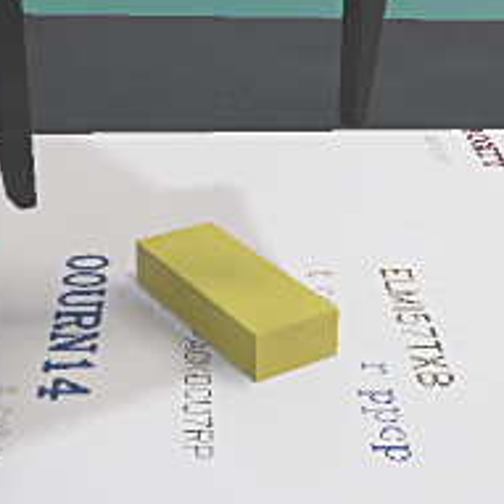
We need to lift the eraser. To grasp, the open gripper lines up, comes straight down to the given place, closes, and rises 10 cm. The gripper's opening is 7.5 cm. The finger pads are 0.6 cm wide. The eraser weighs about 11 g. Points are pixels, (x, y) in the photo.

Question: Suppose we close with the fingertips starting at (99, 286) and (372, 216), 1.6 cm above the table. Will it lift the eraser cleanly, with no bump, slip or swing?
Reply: No.
